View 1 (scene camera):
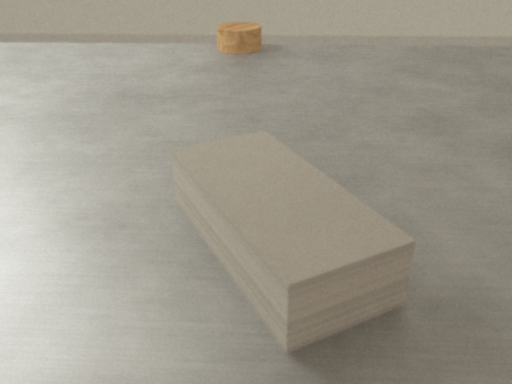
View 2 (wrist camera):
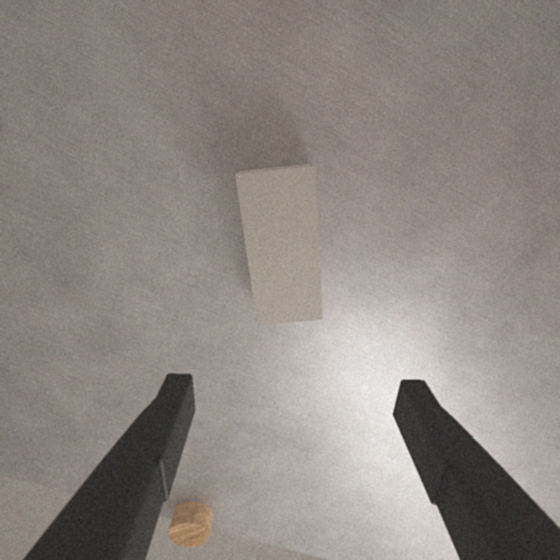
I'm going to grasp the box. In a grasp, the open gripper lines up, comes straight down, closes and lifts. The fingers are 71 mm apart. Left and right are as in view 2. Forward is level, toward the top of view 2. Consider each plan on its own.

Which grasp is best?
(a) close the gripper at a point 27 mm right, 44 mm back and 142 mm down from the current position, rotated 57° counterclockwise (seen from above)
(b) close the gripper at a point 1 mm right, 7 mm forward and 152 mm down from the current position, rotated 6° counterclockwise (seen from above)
(b)

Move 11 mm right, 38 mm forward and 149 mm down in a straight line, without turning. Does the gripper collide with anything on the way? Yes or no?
Yes

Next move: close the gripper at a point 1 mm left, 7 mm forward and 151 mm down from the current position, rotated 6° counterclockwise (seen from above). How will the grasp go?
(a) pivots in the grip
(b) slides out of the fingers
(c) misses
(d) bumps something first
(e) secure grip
e

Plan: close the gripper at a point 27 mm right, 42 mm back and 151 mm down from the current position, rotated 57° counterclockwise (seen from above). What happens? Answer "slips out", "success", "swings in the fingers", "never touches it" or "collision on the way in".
slips out

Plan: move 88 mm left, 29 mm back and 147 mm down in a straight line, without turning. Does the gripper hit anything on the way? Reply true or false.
false

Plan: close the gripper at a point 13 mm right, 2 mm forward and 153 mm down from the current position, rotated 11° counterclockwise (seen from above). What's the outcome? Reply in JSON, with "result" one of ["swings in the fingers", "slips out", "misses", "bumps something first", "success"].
{"result": "bumps something first"}
